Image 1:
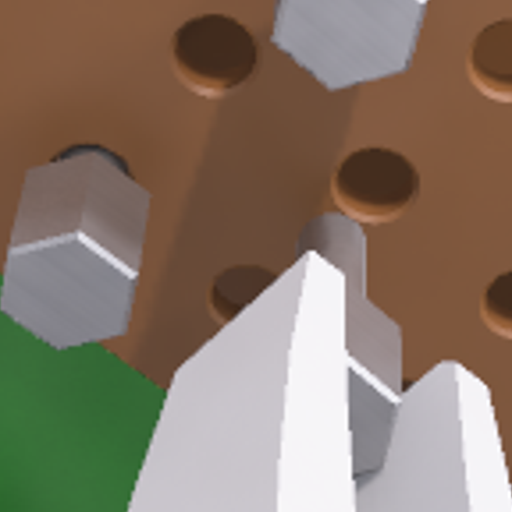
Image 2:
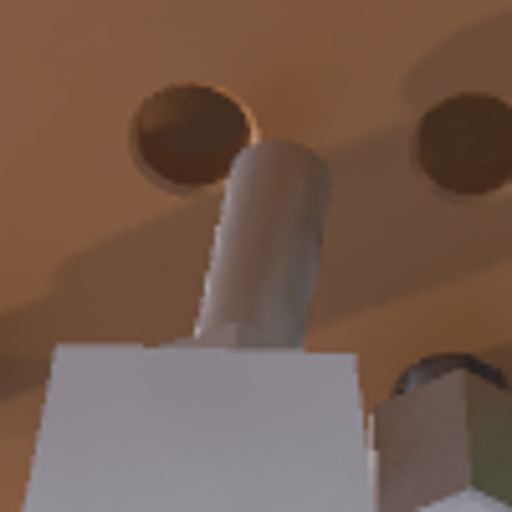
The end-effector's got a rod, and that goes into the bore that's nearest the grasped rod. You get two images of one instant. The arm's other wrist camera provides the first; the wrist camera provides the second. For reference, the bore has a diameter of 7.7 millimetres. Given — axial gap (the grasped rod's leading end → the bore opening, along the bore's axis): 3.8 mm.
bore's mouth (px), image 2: [193, 140]
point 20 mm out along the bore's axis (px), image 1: [374, 300]
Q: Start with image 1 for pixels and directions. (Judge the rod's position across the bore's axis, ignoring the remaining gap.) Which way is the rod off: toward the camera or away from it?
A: Away from the camera, 4.3 mm.
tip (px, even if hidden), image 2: [282, 175]
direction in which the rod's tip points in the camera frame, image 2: [0.13, -0.71, 0.69]
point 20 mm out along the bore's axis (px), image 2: [187, 303]
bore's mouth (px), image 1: [375, 185]
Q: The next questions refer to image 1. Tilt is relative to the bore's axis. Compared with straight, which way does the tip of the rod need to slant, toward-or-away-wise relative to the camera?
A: Toward the camera
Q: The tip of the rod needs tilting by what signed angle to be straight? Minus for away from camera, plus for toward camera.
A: +9°
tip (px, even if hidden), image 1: [332, 242]
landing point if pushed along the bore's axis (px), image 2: [282, 145]
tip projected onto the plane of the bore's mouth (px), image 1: [332, 221]
